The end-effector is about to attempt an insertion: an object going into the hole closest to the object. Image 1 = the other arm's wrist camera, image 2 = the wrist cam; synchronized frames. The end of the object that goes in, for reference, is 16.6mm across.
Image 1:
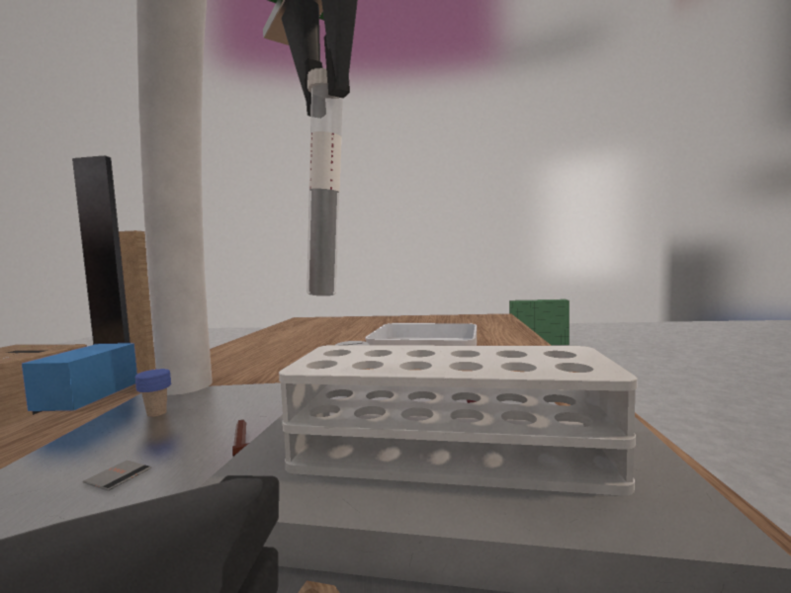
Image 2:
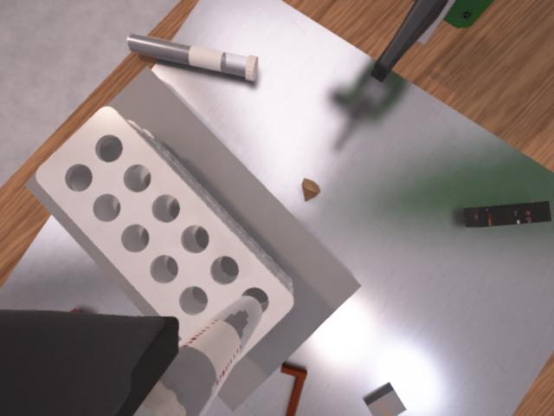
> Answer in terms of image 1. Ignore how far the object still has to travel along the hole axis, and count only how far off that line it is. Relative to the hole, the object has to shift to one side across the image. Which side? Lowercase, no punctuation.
left
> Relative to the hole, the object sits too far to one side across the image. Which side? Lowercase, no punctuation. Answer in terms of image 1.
right
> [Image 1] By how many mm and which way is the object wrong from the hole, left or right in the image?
2 mm right
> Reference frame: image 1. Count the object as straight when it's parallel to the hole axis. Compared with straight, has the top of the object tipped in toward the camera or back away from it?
It has tipped 3.4 degrees in toward the camera.
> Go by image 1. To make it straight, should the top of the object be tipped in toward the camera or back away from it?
It should be tipped 3.4 degrees back away from the camera.
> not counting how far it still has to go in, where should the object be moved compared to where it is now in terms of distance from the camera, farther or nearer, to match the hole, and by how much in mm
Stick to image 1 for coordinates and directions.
farther, 5 mm
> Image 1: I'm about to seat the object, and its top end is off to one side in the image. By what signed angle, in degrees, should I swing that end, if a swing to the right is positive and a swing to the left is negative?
-4.7°
